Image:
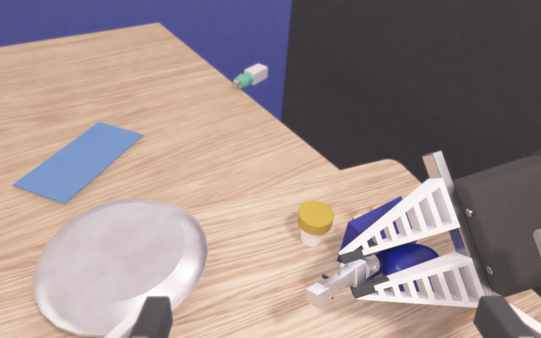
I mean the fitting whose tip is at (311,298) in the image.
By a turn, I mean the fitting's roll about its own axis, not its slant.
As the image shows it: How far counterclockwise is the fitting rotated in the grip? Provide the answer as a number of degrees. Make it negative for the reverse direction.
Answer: -24
